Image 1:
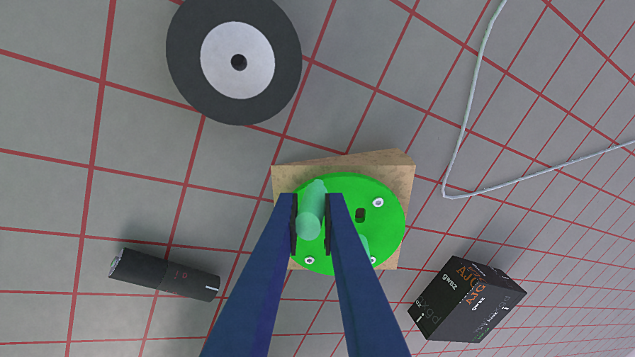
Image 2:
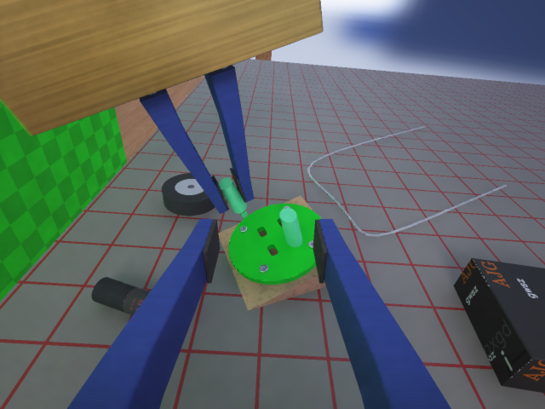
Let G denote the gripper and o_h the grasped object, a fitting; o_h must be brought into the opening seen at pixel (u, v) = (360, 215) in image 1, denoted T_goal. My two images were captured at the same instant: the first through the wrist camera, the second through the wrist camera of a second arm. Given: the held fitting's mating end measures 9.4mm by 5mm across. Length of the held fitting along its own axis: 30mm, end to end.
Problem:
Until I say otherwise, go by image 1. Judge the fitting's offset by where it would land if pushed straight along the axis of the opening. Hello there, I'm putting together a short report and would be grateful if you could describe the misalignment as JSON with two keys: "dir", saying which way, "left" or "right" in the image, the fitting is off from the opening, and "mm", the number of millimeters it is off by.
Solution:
{"dir": "left", "mm": 19}
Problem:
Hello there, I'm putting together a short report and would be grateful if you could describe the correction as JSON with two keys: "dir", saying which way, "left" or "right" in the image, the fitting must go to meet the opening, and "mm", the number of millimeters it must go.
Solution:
{"dir": "right", "mm": 19}
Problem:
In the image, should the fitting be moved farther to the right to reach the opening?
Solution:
Yes
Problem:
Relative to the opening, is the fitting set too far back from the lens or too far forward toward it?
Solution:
Too far forward toward the lens, 23 mm.
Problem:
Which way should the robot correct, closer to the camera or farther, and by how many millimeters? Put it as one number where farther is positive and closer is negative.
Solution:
+23 mm
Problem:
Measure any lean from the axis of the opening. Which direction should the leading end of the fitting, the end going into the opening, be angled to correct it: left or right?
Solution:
left
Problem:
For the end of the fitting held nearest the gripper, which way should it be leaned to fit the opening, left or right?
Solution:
right
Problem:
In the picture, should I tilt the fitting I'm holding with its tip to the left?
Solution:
Yes
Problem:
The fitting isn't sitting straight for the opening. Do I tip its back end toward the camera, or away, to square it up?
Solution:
Away
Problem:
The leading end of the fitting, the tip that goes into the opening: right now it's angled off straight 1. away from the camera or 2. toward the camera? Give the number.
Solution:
1
